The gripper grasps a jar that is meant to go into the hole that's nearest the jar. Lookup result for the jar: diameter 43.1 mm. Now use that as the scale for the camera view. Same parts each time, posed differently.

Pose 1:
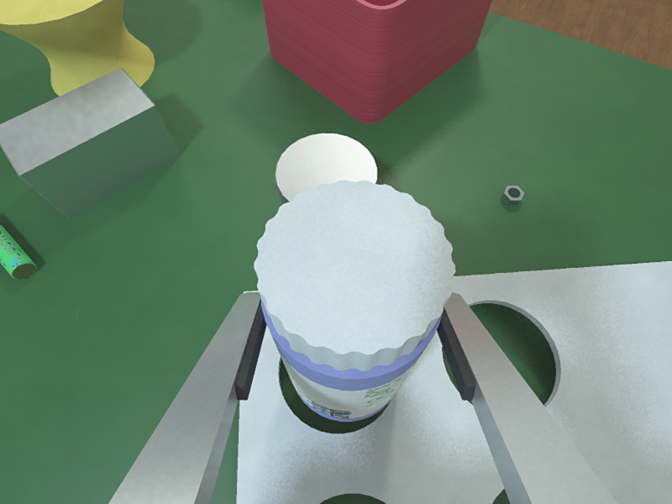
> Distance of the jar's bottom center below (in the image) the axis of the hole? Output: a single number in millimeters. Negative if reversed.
-1.2

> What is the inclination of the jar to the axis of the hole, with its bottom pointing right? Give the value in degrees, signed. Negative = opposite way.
0

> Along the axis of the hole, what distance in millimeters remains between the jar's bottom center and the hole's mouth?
Unclear from nearly end-on: probably 0 to 17 mm. A look from the side would help.

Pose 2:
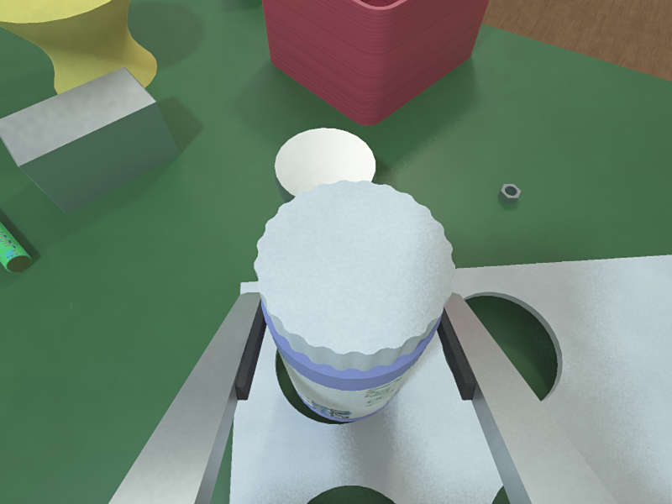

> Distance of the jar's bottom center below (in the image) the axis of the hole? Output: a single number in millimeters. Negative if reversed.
1.8

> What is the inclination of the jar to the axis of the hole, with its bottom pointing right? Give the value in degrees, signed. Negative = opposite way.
1

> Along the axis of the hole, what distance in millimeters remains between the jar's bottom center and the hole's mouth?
Unclear from nearly end-on: probably 0 to 12 mm. A look from the side would help.

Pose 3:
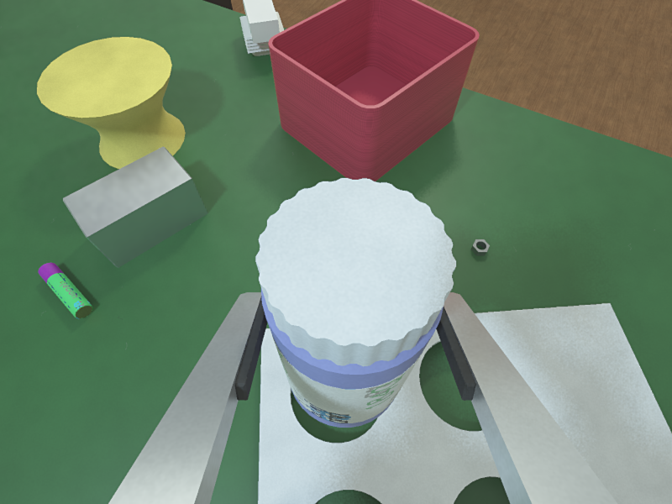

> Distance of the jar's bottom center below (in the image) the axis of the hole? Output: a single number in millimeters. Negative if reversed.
2.0

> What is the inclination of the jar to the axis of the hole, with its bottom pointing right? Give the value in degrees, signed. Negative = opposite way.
-1

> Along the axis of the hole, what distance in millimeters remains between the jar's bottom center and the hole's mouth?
Unclear from nearly end-on: probably 46 to 68 mm. A look from the side would help.

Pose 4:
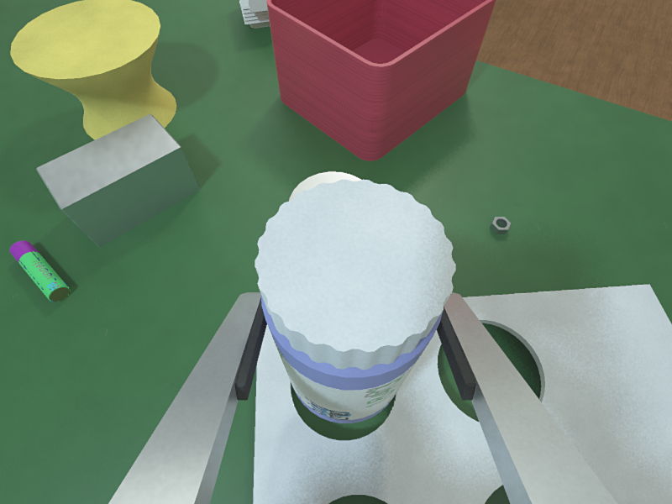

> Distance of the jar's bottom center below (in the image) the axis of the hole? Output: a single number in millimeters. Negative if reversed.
-0.6

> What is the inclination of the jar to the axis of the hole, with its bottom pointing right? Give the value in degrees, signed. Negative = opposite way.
0

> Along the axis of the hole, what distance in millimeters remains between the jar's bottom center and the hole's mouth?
Unclear from nearly end-on: probably 19 to 38 mm. A look from the side would help.
